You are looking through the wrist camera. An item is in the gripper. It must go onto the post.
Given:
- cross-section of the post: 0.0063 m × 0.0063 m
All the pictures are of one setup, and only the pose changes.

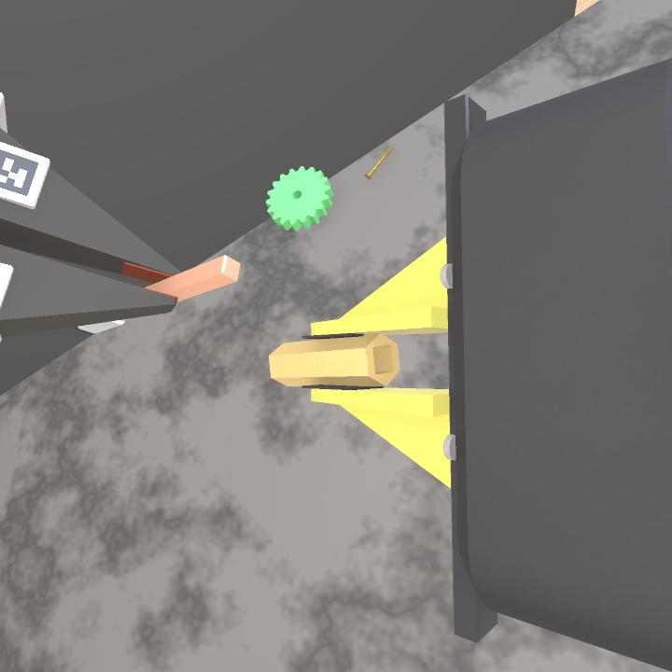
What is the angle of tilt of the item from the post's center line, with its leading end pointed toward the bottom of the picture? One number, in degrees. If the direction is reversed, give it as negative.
-2

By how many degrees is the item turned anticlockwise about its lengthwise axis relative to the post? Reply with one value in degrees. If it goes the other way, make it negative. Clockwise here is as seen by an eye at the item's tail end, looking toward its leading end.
+22

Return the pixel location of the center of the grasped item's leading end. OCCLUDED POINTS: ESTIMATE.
(284, 364)

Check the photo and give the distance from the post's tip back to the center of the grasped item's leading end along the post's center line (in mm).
4.2 mm

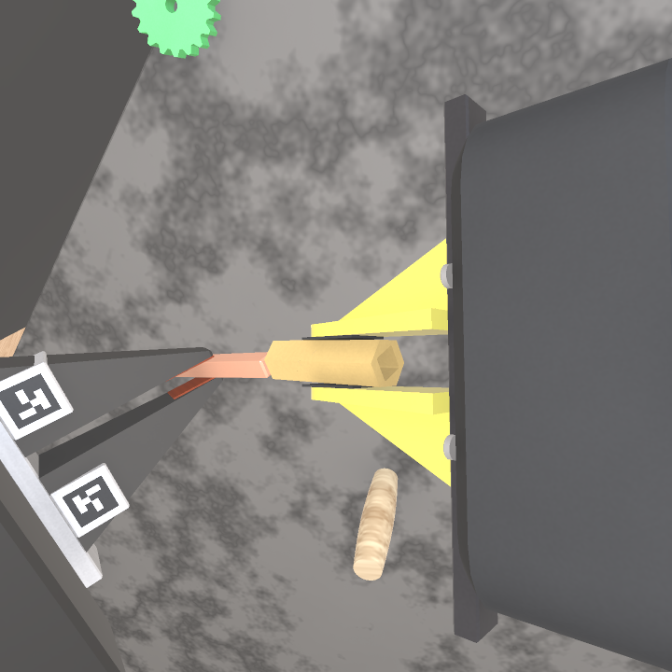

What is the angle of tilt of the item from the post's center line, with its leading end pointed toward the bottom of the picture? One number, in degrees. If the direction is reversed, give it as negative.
-2

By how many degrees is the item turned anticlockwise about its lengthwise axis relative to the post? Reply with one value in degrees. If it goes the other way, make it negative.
+2

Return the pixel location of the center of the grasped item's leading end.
(280, 359)

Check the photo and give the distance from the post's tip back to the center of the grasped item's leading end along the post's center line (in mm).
5.7 mm

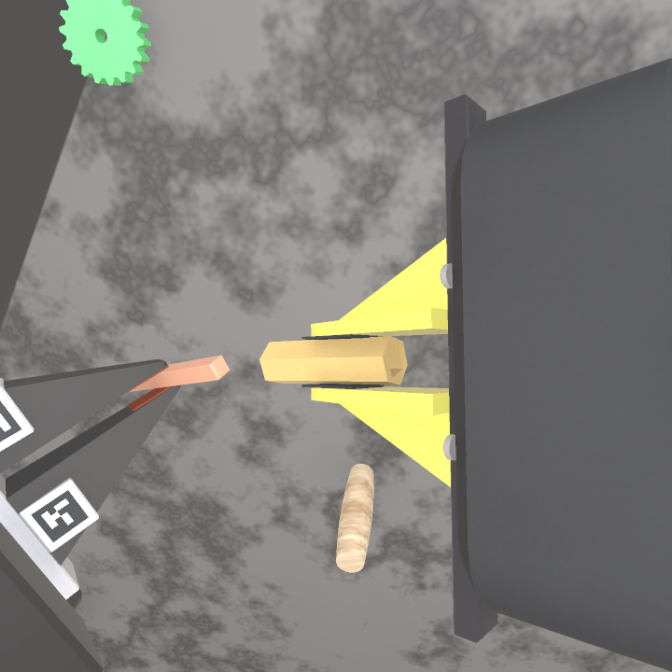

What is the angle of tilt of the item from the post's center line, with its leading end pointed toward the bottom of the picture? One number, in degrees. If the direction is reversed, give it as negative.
-6

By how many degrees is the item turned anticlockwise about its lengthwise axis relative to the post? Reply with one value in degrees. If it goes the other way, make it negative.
-11

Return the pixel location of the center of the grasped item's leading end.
(274, 362)

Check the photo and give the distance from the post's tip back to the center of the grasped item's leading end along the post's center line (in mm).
25.3 mm

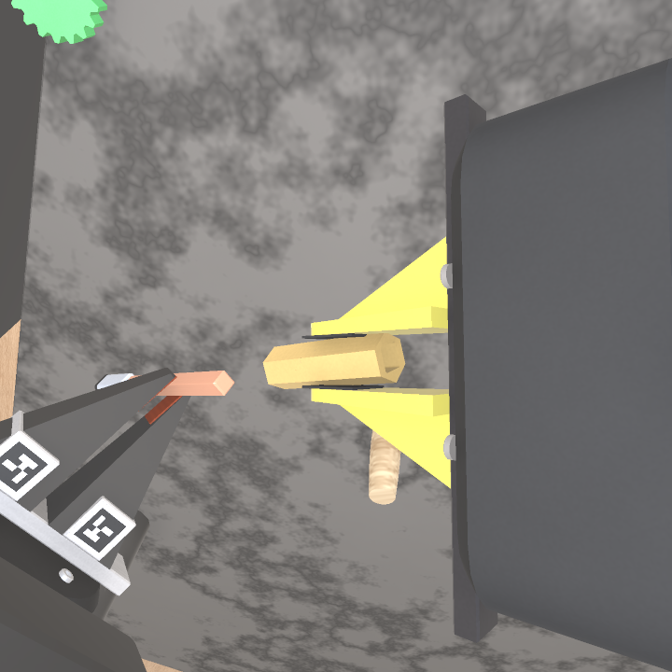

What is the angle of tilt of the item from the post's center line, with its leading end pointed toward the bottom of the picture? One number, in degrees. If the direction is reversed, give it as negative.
+2

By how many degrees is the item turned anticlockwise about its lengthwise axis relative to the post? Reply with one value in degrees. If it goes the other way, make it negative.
-30

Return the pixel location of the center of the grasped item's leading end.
(278, 368)

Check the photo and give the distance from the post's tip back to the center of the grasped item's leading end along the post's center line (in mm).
25.9 mm

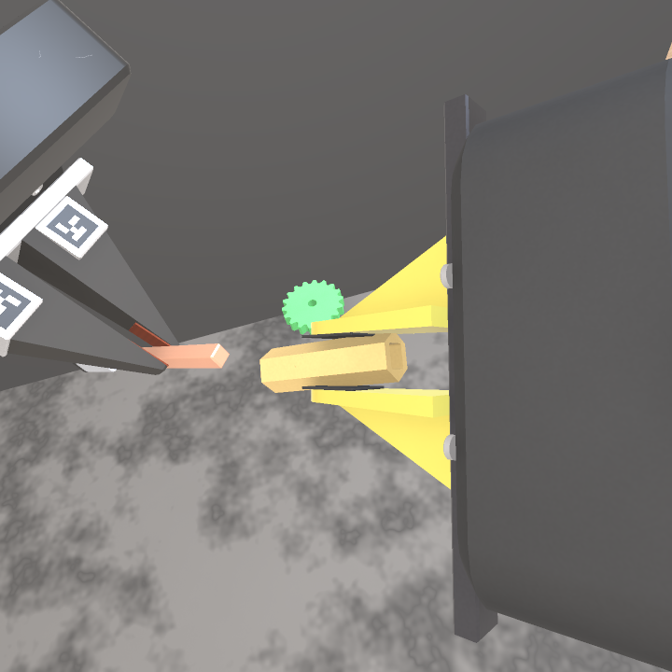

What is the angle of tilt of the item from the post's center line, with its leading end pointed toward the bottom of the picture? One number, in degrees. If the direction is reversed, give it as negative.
+5

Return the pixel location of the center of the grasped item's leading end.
(272, 370)

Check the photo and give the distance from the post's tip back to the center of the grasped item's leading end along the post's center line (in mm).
29.1 mm

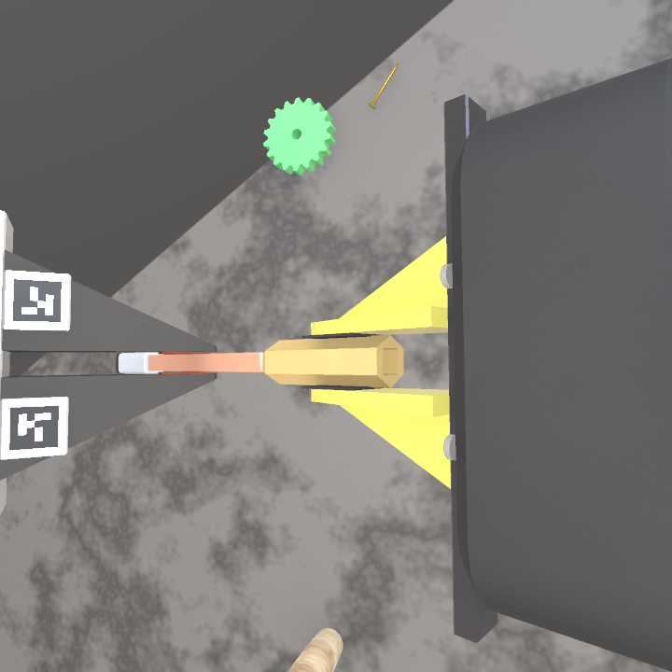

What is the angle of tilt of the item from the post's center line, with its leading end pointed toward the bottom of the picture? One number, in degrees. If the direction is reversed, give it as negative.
0

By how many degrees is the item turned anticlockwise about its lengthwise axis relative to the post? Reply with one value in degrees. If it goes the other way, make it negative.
0

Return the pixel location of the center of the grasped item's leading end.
(278, 362)

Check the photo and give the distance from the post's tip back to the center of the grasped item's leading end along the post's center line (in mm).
4.5 mm

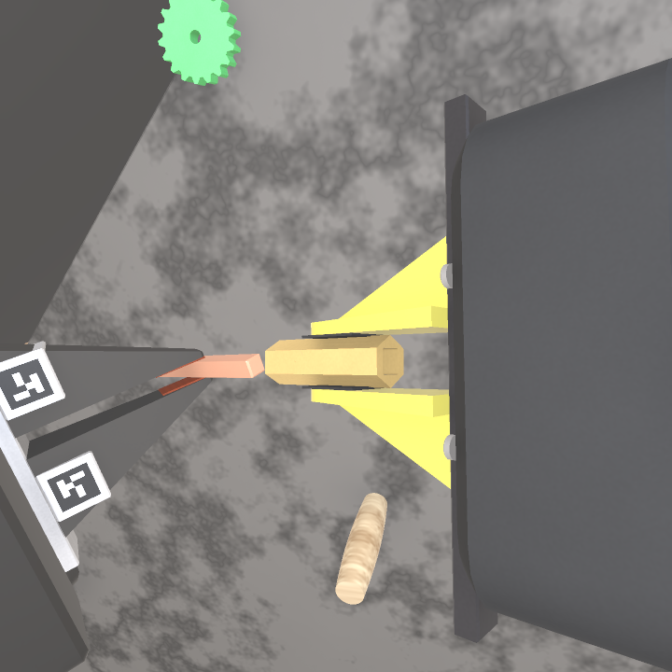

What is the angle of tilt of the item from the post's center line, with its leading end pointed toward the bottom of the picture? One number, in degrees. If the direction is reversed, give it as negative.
0

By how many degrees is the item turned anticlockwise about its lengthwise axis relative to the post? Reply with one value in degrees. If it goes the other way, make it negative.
-24

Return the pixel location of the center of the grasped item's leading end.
(278, 362)

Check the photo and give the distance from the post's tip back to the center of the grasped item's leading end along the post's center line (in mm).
14.5 mm

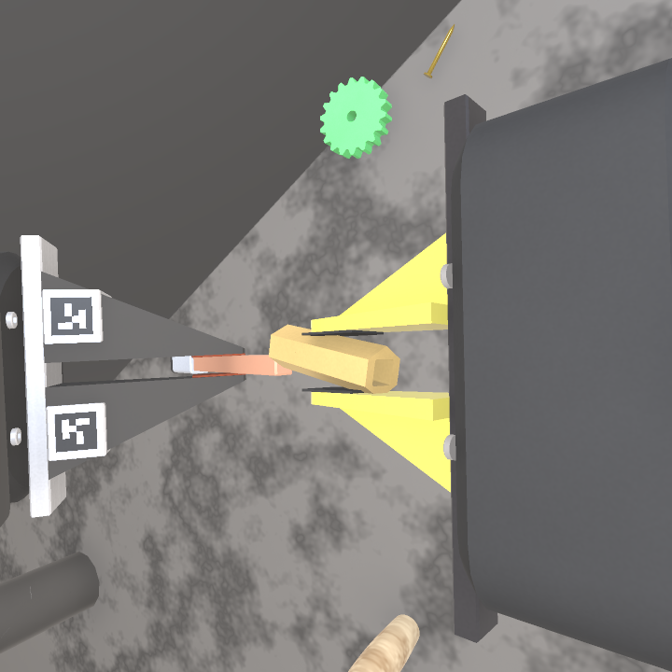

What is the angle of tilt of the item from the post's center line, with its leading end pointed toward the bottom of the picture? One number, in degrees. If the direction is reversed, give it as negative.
-10

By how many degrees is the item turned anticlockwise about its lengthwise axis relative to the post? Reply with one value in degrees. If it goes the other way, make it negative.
-3

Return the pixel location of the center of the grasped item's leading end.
(284, 345)

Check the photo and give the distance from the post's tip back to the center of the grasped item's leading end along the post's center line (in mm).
1.3 mm
